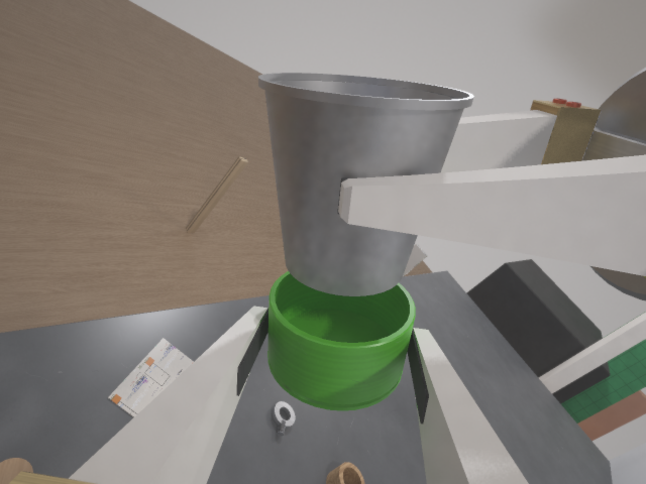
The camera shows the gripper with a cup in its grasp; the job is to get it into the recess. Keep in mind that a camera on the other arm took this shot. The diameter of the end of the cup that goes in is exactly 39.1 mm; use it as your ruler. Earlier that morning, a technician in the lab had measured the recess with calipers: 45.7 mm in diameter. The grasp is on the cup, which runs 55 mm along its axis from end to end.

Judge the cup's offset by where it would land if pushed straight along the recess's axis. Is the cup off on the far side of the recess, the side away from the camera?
Yes
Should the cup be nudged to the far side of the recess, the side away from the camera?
No
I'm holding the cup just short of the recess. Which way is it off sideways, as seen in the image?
Left.
